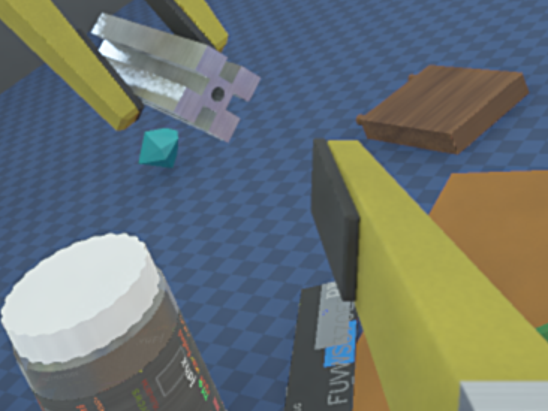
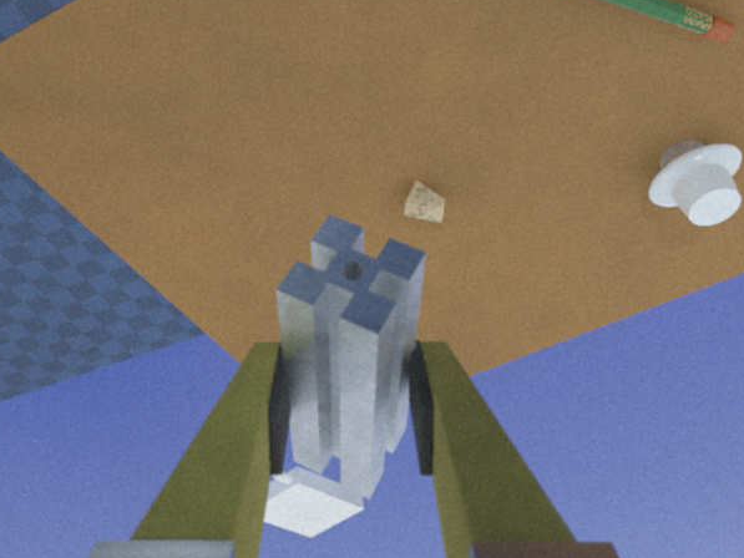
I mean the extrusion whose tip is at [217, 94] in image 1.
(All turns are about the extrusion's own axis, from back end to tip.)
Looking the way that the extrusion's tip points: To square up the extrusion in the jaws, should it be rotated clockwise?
No
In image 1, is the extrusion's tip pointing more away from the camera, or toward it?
Toward
